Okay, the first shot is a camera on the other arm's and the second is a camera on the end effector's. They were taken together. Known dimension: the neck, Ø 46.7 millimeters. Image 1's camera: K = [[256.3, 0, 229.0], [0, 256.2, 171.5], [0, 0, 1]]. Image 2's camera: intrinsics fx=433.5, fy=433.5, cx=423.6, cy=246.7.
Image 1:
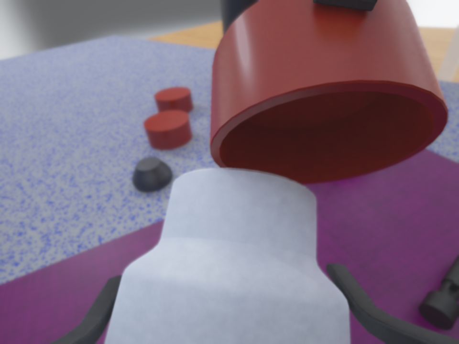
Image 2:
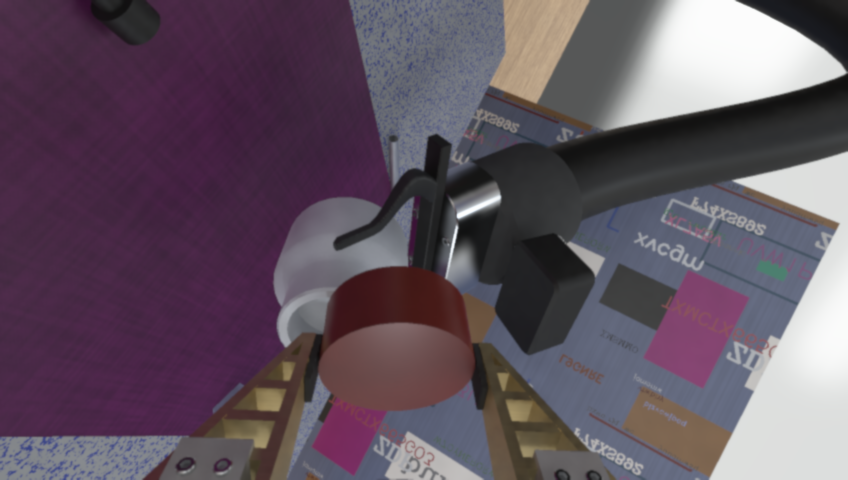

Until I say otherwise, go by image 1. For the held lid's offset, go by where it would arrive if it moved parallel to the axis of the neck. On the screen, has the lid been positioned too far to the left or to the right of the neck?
It has been positioned too far to the right.
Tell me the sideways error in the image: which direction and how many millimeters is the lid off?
Right, 19.6 mm
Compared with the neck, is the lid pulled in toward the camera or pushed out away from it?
Pulled in
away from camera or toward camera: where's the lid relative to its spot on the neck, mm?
toward camera, 22.0 mm
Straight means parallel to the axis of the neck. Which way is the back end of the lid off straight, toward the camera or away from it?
Toward the camera, by 2°.
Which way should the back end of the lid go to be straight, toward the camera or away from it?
Away from the camera, by 2°.
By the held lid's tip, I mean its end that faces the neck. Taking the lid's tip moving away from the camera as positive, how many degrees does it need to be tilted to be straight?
-2°
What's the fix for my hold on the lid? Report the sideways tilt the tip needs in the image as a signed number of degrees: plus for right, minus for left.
-7°
